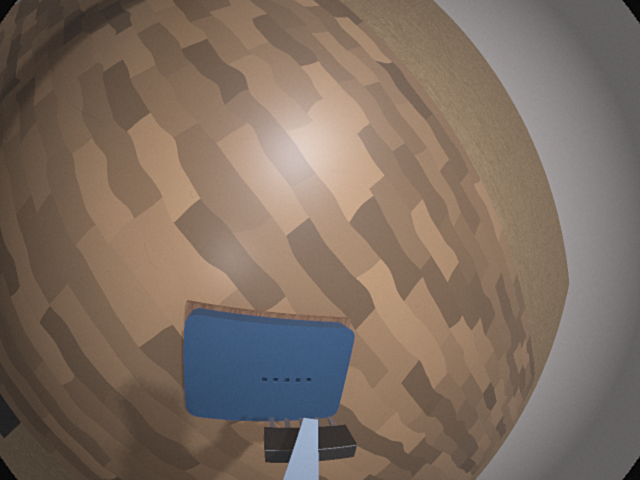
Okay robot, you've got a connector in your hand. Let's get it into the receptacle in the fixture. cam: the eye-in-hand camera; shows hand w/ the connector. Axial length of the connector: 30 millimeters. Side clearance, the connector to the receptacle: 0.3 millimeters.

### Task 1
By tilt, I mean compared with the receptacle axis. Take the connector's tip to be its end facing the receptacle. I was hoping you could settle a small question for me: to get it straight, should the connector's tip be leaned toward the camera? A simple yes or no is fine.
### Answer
Yes

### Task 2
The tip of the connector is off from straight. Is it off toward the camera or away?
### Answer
away

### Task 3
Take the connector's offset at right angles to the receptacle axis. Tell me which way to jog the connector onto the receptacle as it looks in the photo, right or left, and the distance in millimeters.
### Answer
Right, 2 millimeters

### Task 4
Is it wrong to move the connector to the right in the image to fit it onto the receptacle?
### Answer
No

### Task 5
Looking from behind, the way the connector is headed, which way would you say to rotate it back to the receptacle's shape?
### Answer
Clockwise.

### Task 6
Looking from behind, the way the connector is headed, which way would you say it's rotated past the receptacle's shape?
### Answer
Counterclockwise.

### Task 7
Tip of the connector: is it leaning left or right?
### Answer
Right.

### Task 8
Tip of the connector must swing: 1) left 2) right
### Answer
1

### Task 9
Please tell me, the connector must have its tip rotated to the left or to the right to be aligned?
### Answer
To the left.
